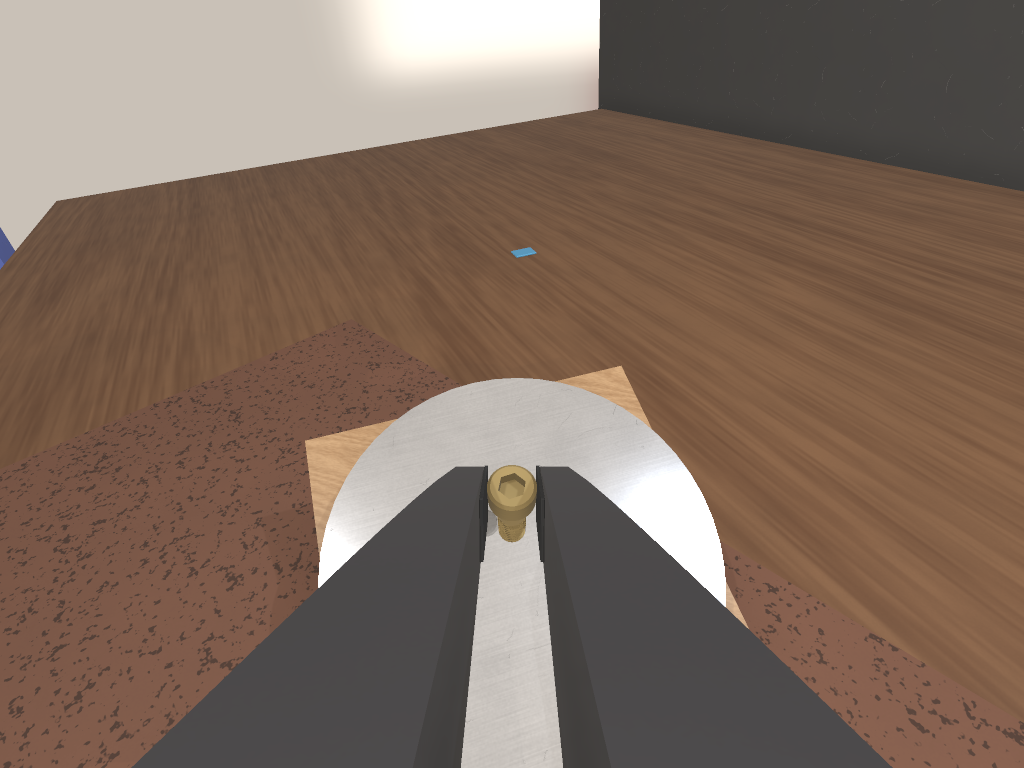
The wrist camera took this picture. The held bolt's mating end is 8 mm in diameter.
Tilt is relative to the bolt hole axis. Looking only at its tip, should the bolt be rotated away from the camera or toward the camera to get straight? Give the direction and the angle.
Away from the camera, 5°

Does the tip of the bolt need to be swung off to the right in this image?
No.

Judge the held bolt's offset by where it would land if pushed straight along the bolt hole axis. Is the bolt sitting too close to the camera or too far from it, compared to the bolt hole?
Too close

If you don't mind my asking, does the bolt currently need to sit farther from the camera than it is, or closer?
farther

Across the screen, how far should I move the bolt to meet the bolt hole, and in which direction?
8.9 mm to the left

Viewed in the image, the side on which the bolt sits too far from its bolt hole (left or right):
Right

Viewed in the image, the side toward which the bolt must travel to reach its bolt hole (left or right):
Left
